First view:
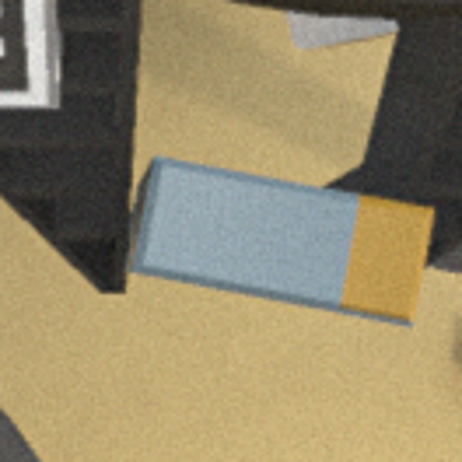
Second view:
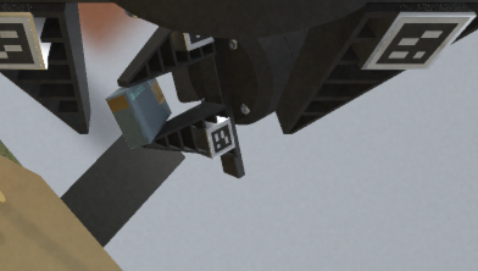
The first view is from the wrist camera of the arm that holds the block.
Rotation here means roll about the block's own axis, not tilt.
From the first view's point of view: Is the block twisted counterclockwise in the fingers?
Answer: no
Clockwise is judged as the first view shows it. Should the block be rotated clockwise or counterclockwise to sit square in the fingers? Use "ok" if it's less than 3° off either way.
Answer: counterclockwise
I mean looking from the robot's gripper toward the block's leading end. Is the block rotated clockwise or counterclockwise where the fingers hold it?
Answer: clockwise
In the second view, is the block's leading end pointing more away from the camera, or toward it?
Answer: toward
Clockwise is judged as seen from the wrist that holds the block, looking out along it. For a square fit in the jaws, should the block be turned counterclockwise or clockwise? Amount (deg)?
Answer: counterclockwise, 11°
